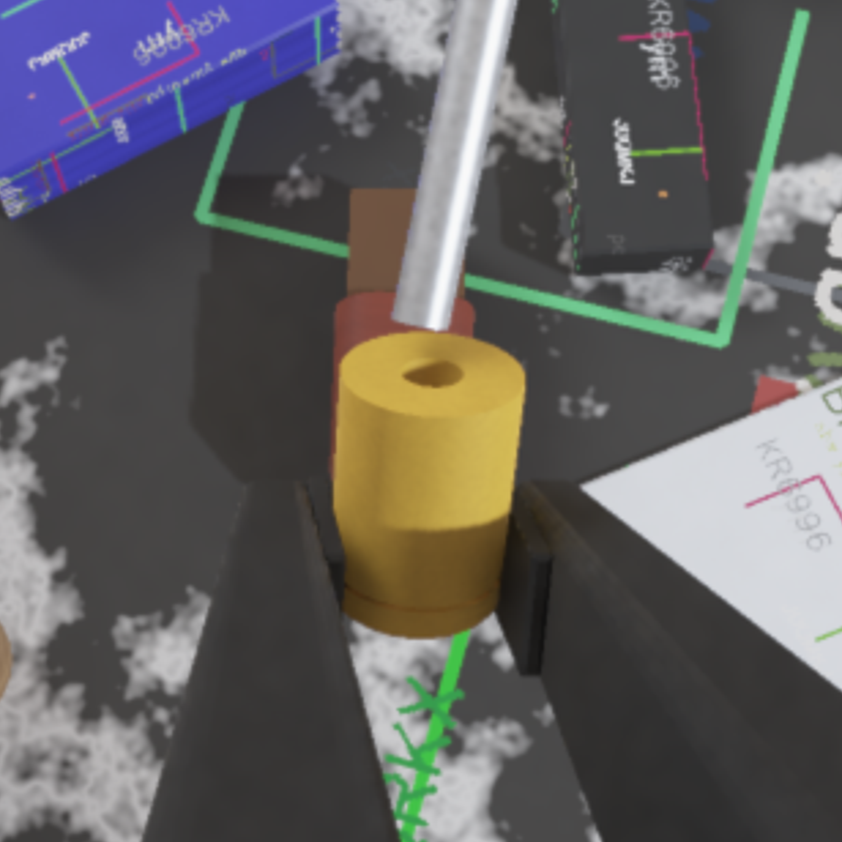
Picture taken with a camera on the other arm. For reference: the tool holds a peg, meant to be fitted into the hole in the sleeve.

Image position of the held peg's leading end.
(419, 323)
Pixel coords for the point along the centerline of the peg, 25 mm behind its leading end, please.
(478, 38)
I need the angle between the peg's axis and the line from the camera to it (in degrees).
84.8 degrees
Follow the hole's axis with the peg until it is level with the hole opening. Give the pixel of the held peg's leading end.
(417, 350)
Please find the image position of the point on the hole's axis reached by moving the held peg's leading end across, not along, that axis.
(434, 345)
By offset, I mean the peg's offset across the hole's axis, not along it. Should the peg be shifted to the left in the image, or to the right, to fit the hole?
It should be shifted to the right.
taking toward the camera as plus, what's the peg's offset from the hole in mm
-4.1 mm
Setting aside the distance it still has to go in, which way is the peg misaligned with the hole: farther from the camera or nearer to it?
Farther
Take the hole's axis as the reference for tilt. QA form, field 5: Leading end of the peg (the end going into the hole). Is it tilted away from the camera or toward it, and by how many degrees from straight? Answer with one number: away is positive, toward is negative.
-20.3°
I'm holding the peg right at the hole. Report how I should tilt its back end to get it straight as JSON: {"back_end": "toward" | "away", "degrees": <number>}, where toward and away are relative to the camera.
{"back_end": "toward", "degrees": 20.3}
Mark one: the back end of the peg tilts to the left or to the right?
right
